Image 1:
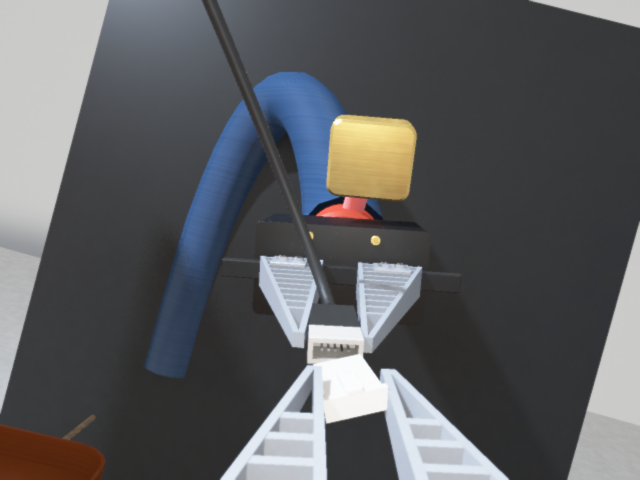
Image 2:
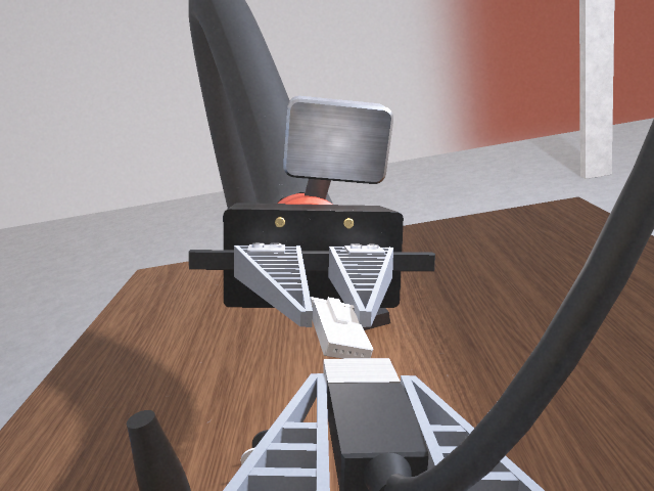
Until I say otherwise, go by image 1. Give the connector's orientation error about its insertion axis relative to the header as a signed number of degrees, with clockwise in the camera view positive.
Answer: -14°
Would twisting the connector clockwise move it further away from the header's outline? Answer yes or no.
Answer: No
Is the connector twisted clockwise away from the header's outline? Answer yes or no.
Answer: No
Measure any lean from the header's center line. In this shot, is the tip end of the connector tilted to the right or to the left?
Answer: It's tilted to the left.
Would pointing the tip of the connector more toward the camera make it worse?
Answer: No
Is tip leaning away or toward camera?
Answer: away
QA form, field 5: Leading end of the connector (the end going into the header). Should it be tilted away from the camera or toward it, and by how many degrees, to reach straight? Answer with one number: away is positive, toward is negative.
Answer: -5°
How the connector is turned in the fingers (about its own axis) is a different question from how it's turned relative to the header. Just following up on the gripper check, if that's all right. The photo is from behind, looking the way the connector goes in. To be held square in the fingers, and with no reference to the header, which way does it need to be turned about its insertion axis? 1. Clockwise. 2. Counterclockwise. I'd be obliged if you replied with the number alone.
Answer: 1
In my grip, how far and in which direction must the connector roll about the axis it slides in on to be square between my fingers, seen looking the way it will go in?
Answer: 14° clockwise
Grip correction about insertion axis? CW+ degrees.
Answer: +14°
